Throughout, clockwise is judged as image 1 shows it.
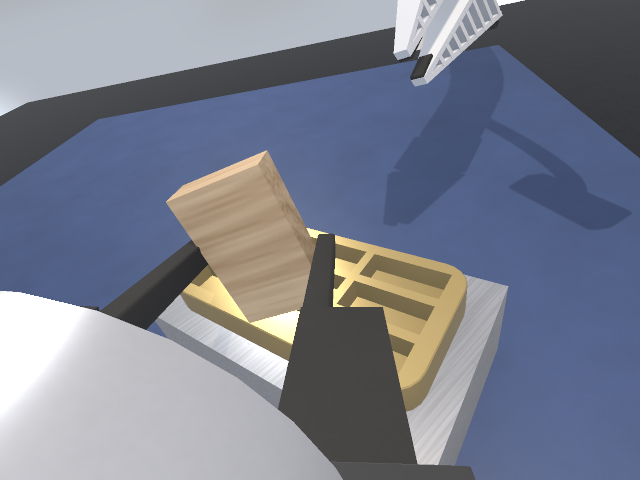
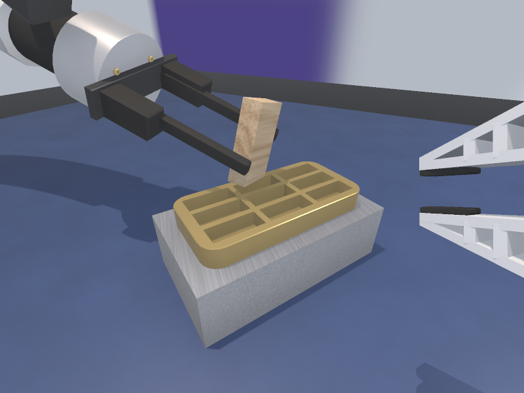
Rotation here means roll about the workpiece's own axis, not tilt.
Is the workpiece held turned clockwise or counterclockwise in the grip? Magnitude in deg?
Clockwise, 2°
